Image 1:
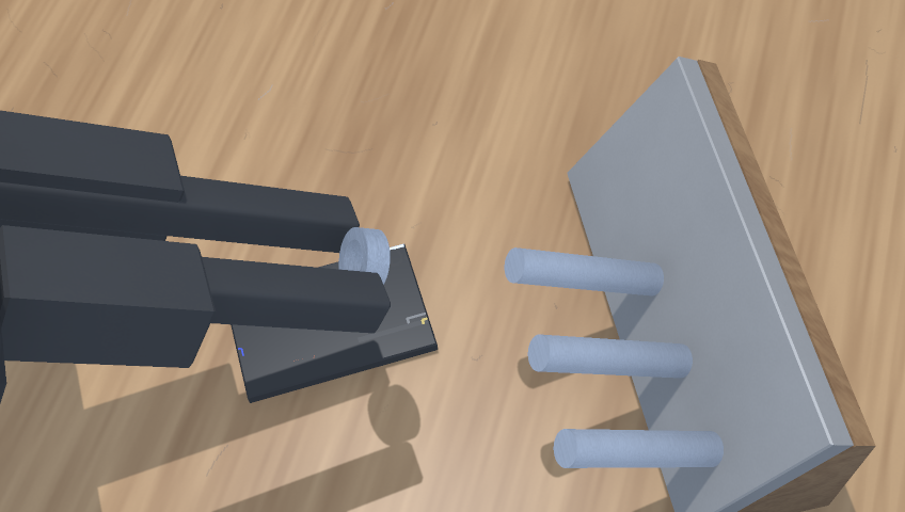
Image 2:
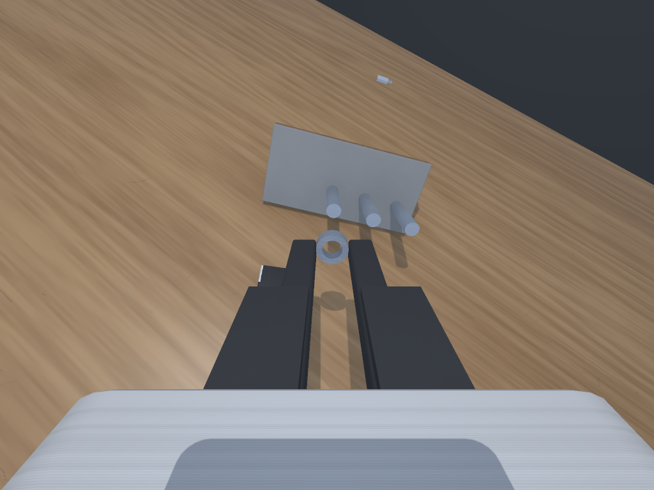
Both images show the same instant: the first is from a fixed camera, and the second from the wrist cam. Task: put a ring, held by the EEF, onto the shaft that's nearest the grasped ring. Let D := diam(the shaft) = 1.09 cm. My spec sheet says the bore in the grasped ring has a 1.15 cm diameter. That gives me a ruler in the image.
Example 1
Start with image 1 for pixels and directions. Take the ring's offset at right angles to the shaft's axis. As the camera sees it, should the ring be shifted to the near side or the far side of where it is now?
the near side
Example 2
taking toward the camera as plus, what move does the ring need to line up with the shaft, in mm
+5.1 mm
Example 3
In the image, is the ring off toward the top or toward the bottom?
Bottom
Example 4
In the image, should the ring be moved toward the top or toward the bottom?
Top
